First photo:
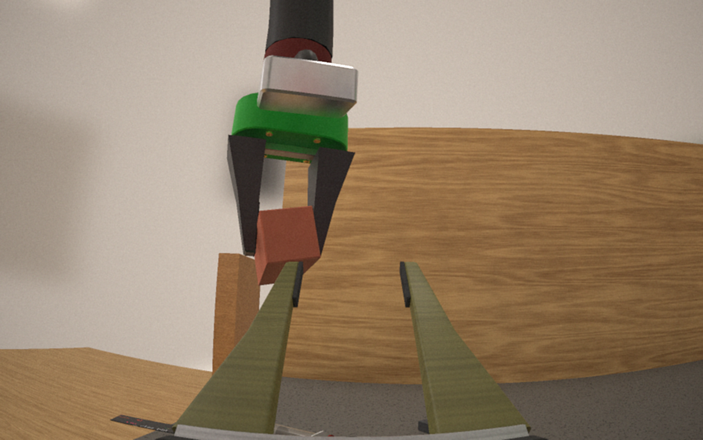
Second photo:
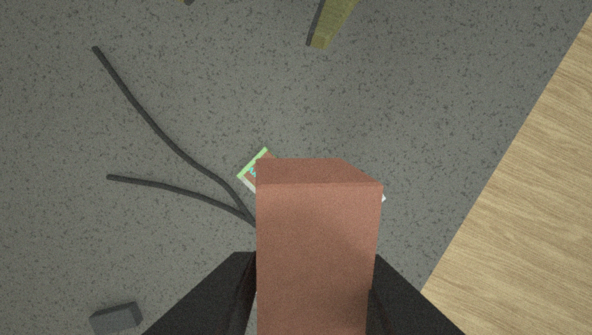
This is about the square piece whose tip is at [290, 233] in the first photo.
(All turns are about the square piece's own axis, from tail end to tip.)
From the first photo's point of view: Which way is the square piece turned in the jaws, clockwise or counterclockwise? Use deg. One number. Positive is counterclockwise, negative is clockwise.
12

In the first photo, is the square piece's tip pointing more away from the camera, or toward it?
toward

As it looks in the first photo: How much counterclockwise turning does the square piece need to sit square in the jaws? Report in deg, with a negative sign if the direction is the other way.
-12
